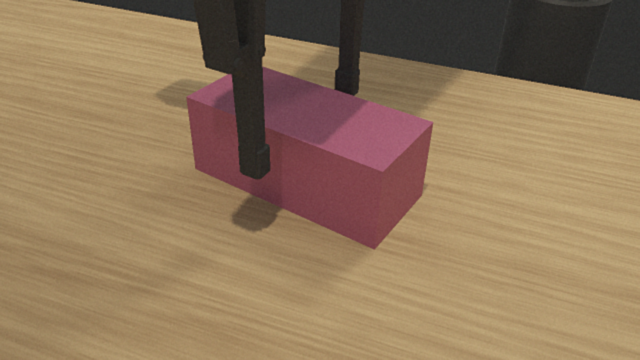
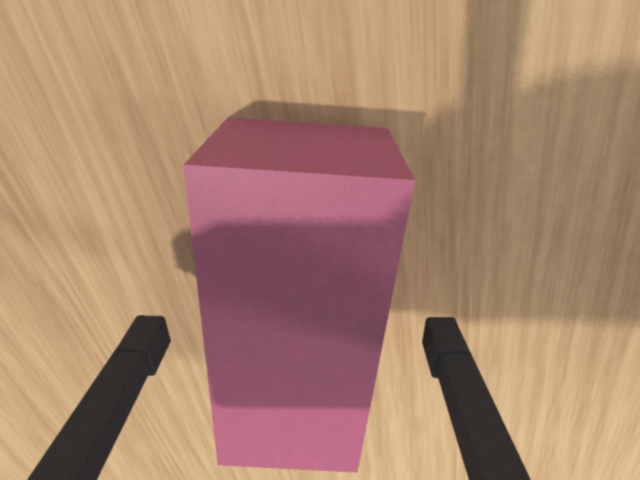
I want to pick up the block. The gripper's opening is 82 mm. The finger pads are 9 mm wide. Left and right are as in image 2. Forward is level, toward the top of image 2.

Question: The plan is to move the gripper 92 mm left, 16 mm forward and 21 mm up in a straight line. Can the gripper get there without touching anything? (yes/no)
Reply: no
